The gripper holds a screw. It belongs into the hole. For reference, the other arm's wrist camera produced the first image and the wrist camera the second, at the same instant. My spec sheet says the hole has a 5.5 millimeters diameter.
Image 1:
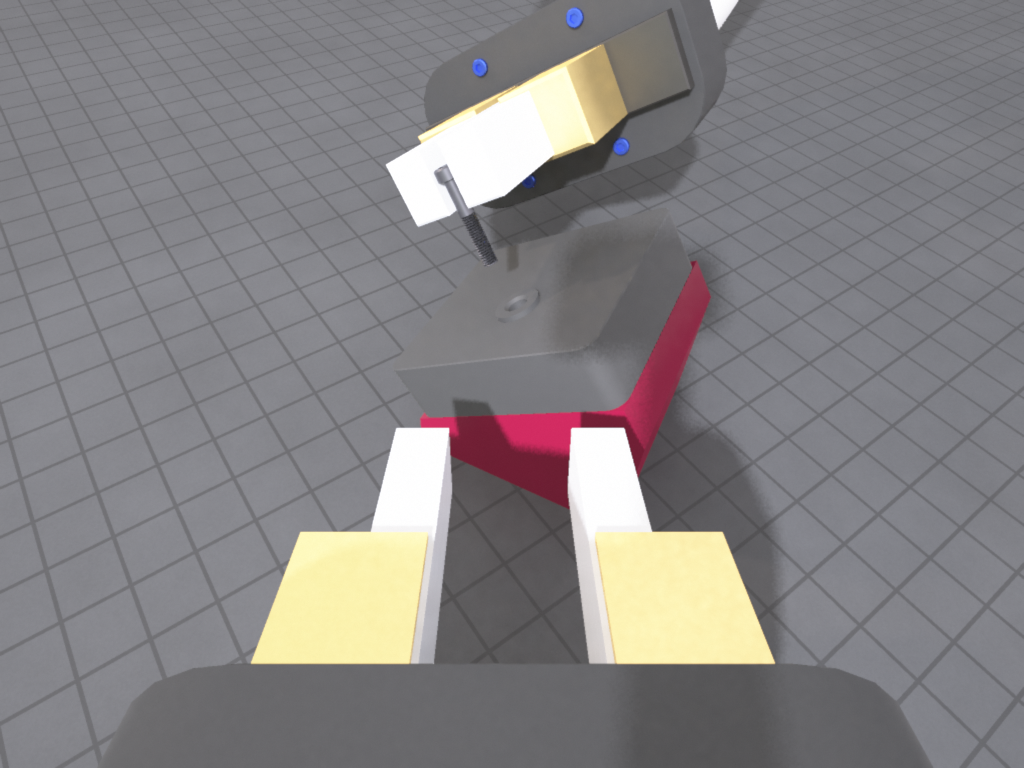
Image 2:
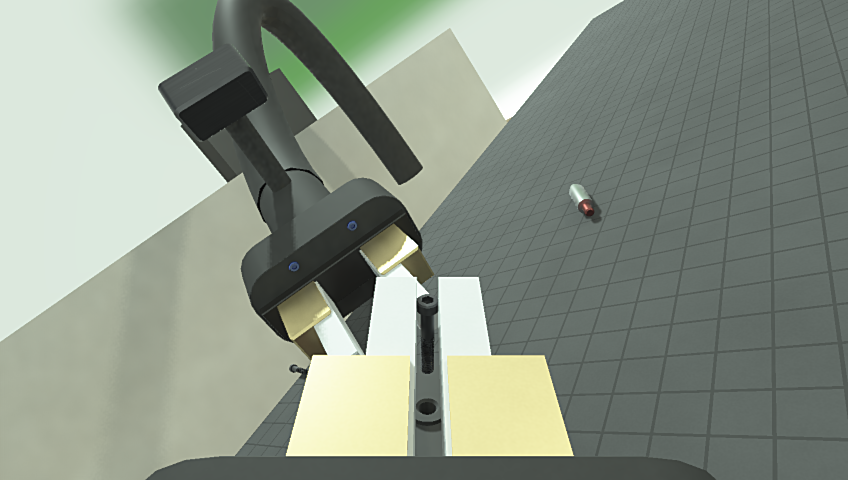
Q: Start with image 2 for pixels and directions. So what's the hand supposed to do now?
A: Tilt the screw's back end 7° to the far side, pivoting on its tip. Move the screw 1.0 mm to the near side. Then push it straight in.
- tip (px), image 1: (491, 263)
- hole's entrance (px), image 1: (516, 303)
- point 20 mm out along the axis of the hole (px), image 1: (479, 238)
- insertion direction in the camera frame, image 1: [0.47, 0.74, 0.48]
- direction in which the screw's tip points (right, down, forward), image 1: [0.42, 0.82, 0.40]
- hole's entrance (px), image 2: (427, 406)
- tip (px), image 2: (427, 369)
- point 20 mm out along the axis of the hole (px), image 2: (427, 352)
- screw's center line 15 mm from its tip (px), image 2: (427, 330)
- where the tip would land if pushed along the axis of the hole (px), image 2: (427, 404)
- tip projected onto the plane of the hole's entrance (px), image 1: (515, 305)
